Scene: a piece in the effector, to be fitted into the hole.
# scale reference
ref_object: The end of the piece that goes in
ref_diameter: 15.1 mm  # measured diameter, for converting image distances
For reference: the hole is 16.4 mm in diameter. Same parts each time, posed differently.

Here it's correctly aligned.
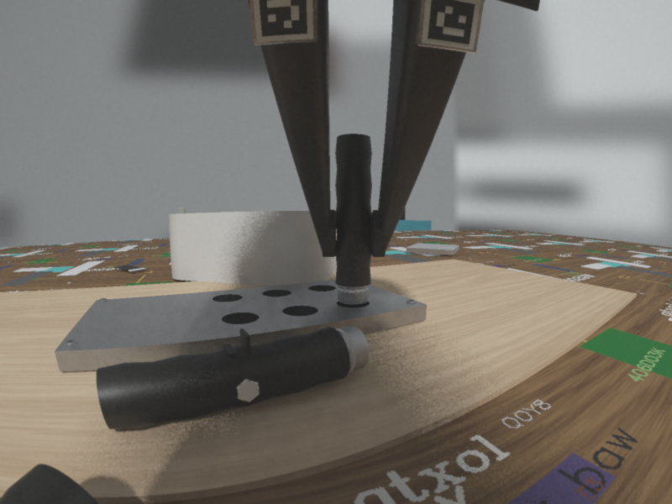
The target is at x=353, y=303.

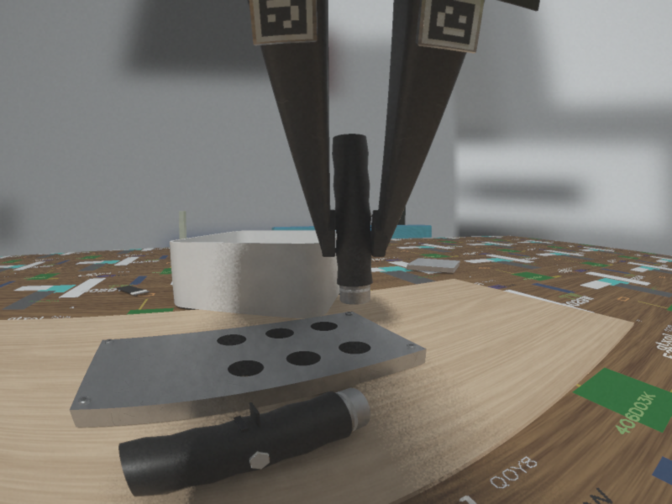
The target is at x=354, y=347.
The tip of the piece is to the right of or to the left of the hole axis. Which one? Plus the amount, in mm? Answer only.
0.1 mm left

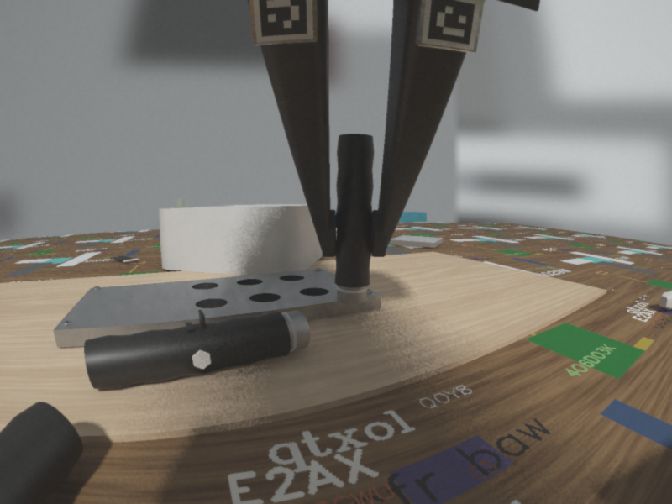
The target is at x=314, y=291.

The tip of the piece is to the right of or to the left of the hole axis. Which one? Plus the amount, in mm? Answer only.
19.5 mm right

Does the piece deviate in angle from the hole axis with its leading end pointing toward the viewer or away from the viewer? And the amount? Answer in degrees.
2 degrees away

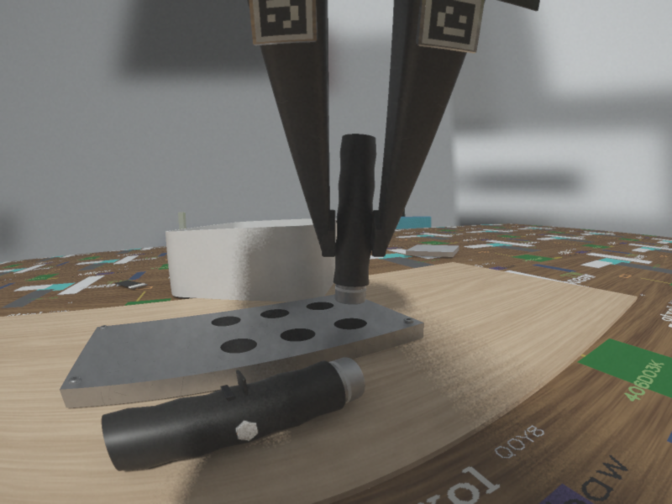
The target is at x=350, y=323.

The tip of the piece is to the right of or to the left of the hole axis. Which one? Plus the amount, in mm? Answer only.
0.1 mm right

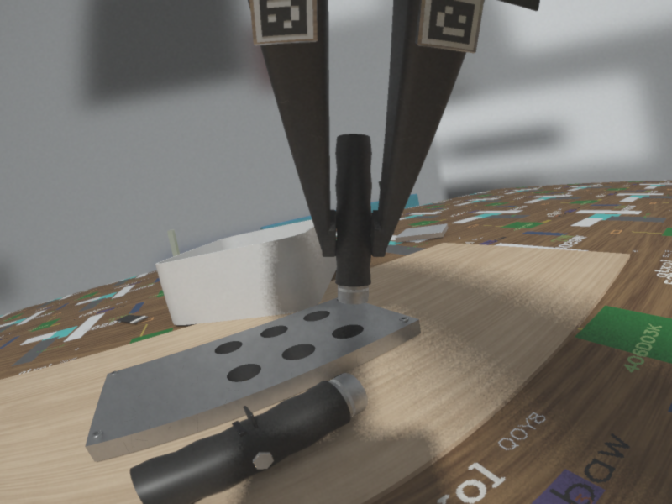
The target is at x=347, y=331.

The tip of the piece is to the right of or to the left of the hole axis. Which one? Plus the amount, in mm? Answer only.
5.7 mm right

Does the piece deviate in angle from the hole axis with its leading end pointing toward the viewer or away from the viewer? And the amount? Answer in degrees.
2 degrees toward
